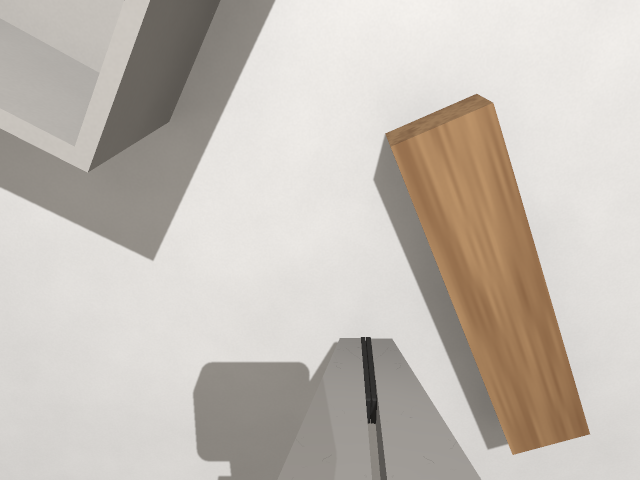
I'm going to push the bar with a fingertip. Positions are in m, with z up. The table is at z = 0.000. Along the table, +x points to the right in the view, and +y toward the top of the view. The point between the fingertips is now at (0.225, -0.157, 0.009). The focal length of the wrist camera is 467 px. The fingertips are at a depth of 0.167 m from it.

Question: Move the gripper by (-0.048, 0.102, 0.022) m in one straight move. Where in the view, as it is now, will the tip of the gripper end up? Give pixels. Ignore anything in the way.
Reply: (172, 41)

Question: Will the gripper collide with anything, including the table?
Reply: Yes
